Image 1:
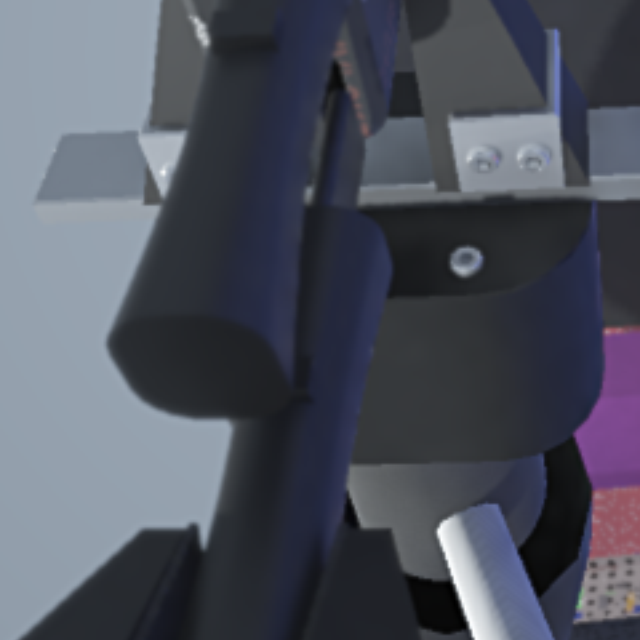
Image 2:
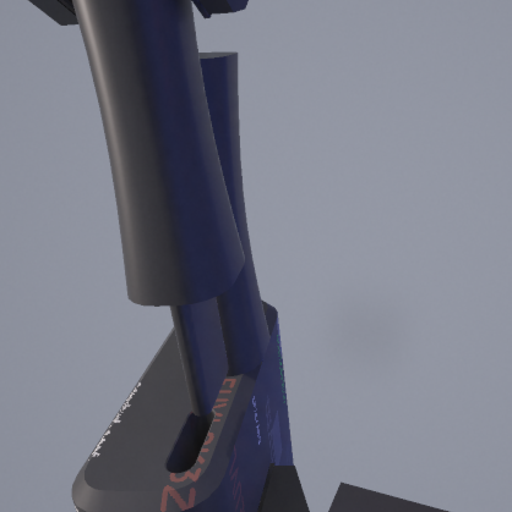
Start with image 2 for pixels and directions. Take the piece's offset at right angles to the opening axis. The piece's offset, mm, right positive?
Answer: 4.1 mm

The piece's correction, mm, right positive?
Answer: -4.1 mm

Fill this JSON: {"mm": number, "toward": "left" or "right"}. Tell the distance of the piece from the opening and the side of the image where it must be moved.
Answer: {"mm": 4.1, "toward": "left"}

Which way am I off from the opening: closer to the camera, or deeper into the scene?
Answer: Deeper into the scene.

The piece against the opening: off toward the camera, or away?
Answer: away

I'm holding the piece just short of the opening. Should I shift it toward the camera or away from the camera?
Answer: I should shift it toward the camera.
